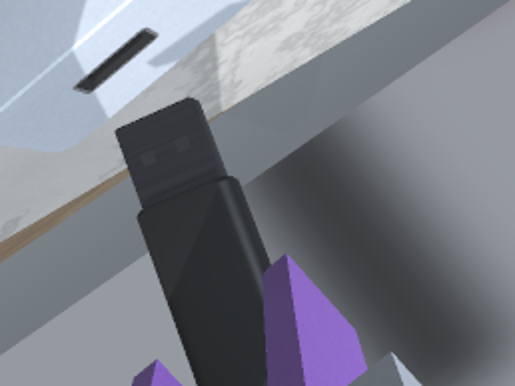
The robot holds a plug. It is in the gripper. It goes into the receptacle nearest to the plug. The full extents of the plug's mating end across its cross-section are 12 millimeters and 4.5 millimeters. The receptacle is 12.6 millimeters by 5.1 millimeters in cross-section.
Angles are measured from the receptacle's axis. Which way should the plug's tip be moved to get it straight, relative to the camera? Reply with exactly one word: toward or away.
away

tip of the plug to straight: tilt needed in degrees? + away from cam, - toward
+5°

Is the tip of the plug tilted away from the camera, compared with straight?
No

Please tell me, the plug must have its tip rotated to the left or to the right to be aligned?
To the left.

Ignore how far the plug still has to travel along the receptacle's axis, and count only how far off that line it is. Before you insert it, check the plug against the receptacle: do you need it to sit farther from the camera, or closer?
Closer
